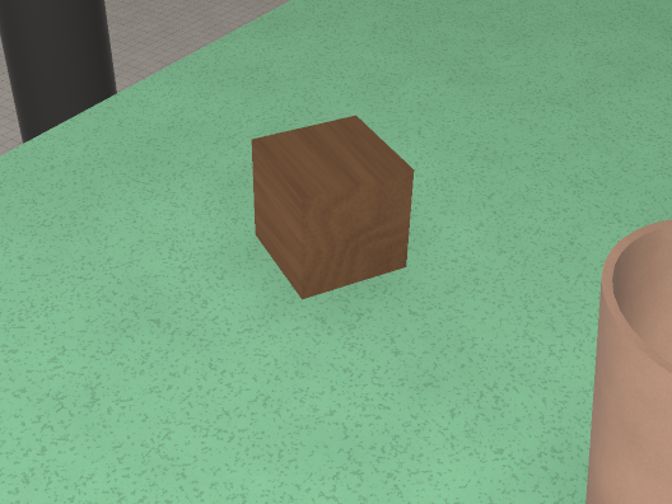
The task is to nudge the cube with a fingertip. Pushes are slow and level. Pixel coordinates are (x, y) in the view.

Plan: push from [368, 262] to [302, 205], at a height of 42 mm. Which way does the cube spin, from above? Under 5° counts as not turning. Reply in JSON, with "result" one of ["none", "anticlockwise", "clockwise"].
{"result": "clockwise"}
